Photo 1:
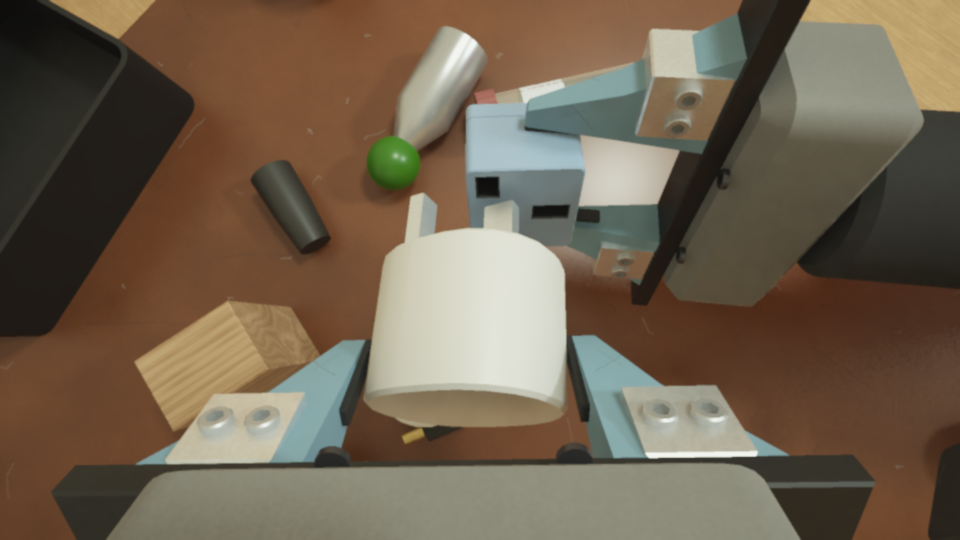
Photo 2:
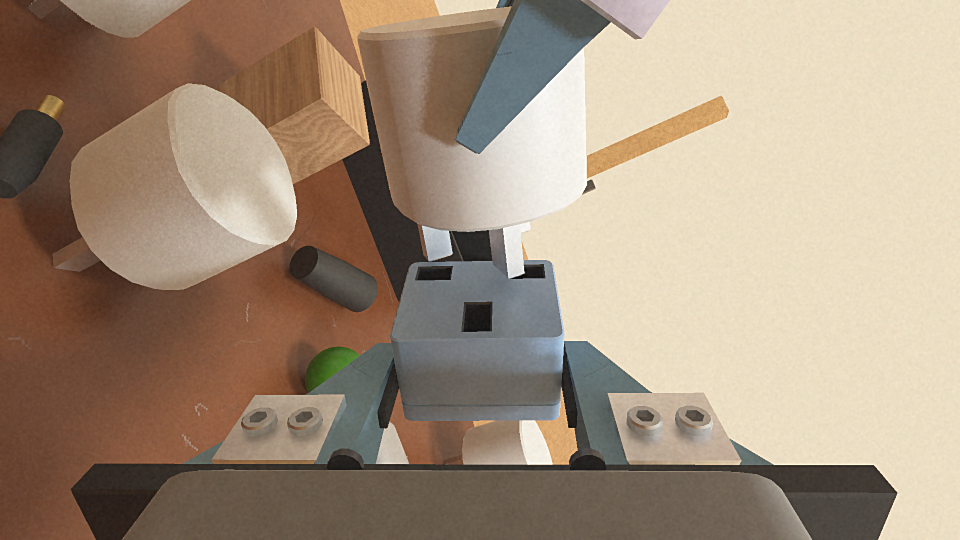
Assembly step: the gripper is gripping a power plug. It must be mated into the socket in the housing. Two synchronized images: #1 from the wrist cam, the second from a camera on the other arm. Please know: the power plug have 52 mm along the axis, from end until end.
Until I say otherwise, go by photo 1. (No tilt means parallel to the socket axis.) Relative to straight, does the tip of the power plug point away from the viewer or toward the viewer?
toward
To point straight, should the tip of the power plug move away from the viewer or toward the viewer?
away
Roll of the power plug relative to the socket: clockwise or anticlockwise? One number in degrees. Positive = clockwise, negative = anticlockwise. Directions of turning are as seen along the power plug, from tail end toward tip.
-26
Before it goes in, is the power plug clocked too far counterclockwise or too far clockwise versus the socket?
counterclockwise
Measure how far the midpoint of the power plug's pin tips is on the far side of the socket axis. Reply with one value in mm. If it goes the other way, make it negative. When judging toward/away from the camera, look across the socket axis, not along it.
-3.6
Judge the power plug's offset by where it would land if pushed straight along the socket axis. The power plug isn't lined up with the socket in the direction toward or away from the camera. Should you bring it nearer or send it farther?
Farther
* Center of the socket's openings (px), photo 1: (523, 212)
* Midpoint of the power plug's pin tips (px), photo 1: (476, 212)
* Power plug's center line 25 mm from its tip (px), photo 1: (471, 298)
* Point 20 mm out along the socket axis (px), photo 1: (527, 275)
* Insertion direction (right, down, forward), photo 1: [-0.01, -0.86, 0.51]
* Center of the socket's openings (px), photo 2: (478, 295)
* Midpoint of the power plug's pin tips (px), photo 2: (494, 258)
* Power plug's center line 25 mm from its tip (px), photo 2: (482, 156)
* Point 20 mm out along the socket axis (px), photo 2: (474, 214)
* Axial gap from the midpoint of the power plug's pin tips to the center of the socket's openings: 2.0 mm
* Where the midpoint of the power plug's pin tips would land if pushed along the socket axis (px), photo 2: (494, 265)
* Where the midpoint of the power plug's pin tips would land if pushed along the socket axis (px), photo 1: (476, 206)
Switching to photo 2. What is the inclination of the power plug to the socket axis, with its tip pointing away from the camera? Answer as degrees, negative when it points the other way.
-4
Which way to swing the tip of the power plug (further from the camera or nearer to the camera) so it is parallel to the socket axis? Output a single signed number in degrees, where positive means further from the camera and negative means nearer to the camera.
4
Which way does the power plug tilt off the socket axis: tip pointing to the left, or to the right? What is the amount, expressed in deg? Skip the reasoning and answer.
Right, 4°
